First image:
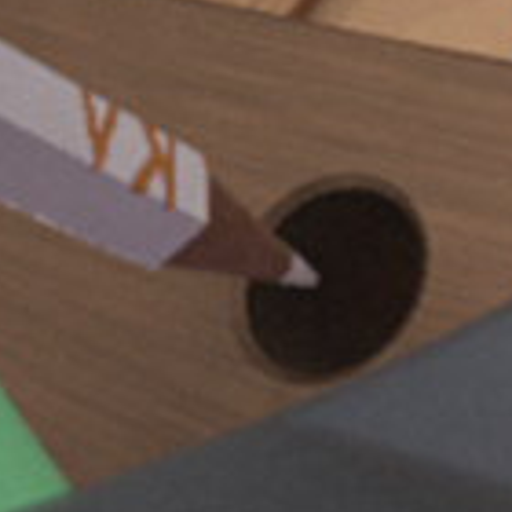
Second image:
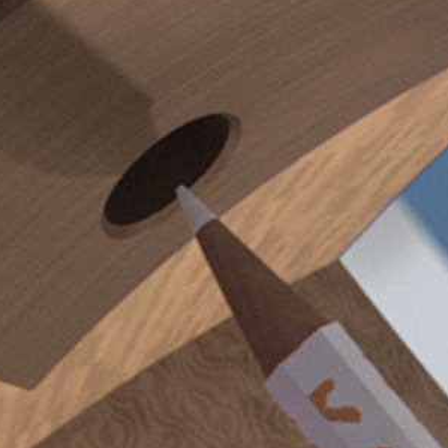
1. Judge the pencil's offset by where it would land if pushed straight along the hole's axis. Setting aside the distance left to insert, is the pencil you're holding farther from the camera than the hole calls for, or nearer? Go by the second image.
Nearer

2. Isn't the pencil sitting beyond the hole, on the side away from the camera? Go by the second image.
No

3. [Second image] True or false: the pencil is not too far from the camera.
True
